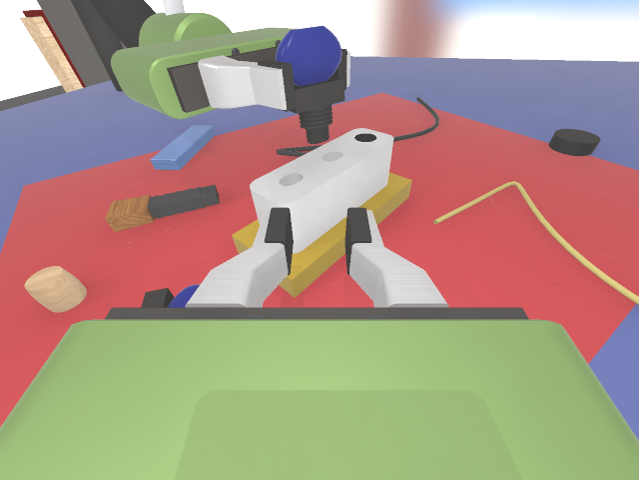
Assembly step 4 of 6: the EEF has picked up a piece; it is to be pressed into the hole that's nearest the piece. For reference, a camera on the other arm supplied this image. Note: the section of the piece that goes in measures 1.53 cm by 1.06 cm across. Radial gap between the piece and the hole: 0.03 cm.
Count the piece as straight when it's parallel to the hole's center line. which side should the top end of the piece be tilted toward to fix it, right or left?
right
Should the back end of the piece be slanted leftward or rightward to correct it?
It should be slanted rightward.
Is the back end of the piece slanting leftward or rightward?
It slants leftward.
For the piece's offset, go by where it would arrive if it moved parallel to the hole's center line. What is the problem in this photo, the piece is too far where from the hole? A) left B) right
A
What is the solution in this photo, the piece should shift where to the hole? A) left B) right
B
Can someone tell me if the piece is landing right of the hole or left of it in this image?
It's landing left of it.
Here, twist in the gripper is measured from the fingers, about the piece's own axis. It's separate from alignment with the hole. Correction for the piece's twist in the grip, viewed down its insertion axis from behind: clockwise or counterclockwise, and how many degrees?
Counterclockwise 14.8°
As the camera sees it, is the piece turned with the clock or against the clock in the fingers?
with
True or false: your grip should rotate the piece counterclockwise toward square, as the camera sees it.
True
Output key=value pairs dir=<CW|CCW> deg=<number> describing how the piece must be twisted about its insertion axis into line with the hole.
dir=CCW deg=14.8
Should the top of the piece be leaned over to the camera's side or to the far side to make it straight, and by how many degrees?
To the camera's side, 3.2 degrees.
